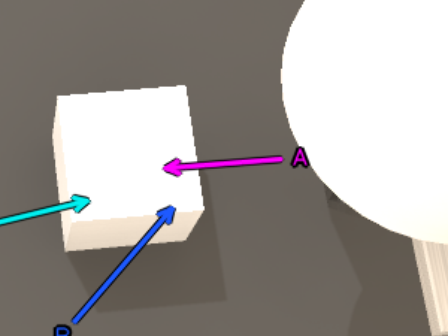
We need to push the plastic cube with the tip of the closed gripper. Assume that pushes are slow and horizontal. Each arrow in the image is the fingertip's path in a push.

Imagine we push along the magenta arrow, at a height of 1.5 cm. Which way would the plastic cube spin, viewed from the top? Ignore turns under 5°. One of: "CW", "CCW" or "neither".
neither
